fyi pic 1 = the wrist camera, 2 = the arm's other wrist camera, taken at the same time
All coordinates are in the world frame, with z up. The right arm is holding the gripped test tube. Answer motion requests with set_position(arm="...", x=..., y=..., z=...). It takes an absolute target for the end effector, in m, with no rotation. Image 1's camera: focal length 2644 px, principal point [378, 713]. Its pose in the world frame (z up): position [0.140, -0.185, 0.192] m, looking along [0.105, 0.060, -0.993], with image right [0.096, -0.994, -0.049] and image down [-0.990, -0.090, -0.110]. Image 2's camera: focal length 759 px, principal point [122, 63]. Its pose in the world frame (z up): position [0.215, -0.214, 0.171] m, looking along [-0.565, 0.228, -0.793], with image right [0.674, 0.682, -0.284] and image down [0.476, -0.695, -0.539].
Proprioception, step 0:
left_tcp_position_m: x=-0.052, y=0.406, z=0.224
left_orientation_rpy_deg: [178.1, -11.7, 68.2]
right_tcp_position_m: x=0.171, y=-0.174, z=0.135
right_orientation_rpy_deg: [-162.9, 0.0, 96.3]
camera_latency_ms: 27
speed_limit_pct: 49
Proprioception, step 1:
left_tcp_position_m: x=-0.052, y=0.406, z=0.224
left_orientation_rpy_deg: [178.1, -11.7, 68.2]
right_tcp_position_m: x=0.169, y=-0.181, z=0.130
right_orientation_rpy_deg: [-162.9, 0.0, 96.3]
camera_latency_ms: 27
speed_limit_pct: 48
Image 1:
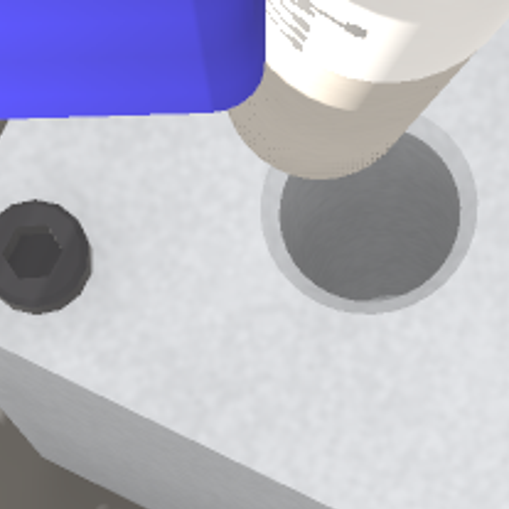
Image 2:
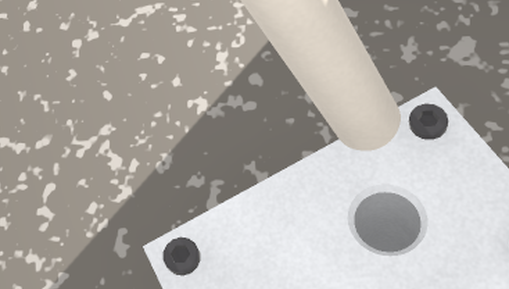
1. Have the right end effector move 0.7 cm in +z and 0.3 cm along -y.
set_position(arm="right", x=0.169, y=-0.184, z=0.137)

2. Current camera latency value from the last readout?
27 ms

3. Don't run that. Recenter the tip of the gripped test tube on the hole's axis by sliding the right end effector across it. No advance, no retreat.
set_position(arm="right", x=0.172, y=-0.182, z=0.130)
